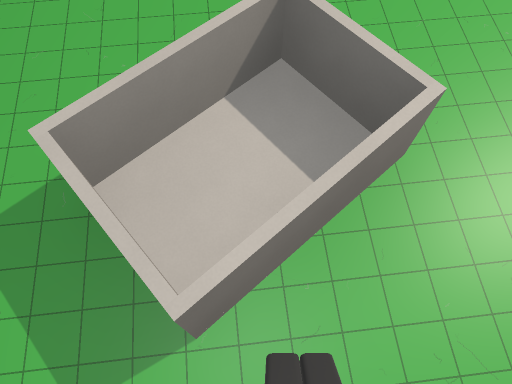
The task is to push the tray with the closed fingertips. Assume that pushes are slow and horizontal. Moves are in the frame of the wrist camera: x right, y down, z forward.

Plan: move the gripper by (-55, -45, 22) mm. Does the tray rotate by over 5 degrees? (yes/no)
yes

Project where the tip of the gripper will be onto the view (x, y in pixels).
(98, 188)

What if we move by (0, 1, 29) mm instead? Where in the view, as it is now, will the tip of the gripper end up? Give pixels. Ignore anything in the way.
(288, 340)
